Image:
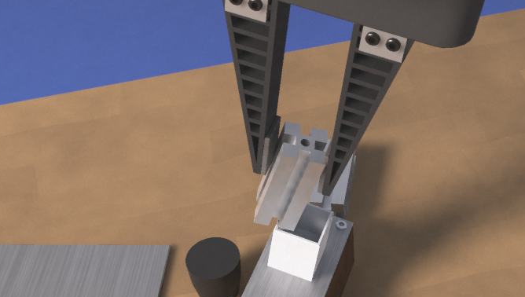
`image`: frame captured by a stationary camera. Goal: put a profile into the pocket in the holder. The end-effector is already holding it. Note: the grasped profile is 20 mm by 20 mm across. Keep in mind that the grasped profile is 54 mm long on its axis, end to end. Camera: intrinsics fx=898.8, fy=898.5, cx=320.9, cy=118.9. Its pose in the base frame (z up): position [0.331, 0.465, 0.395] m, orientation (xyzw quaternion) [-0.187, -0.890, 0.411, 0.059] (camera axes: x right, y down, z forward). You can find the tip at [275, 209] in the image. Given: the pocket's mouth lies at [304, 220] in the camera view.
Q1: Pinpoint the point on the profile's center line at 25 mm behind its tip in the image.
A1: [288, 180]
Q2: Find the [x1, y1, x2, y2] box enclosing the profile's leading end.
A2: [253, 189, 296, 231]
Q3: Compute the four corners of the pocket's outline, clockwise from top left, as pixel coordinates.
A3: [291, 199], [330, 212], [317, 243], [277, 228]
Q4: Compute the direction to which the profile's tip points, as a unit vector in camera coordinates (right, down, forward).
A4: [-0.28, 0.63, 0.73]
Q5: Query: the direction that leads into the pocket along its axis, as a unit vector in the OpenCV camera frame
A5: [-0.15, 0.70, 0.70]
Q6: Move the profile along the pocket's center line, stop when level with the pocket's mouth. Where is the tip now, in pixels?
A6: [274, 215]
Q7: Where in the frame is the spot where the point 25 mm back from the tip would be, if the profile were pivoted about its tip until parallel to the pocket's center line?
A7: [281, 176]
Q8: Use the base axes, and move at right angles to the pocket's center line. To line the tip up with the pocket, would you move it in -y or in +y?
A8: +y
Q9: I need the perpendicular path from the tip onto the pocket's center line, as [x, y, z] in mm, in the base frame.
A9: [-12.9, 7.1, -3.0]
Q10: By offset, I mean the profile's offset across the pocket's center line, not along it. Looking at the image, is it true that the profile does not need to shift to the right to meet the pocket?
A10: No
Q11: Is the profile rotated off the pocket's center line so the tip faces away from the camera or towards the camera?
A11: away
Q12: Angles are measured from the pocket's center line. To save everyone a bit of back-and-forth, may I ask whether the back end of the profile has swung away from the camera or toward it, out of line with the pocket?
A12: Toward
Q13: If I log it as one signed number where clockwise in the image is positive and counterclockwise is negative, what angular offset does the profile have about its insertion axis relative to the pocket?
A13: -16.0°
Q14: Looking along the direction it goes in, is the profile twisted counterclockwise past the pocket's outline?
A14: Yes.
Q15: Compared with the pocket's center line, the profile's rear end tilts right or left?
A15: right
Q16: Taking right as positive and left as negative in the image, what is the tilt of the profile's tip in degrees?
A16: -8.5°
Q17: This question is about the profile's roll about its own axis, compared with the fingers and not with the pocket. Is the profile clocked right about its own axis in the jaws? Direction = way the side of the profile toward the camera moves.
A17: yes
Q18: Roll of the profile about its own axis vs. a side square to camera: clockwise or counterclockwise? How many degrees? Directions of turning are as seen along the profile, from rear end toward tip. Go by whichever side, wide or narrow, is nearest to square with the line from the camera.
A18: 14.7° counterclockwise
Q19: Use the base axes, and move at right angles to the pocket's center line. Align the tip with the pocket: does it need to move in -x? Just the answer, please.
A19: yes
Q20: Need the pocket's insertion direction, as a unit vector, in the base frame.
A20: [0.16, -0.13, -0.98]
